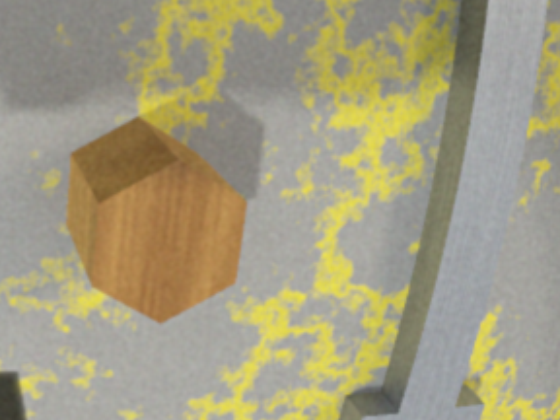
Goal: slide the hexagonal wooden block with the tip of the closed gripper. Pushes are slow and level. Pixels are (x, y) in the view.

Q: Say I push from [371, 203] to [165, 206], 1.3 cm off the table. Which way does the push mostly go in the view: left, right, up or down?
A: left

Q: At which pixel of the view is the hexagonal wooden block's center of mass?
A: [150, 214]

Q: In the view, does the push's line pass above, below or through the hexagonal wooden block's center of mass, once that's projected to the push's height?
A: Through it

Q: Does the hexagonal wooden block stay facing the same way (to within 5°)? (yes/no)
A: yes
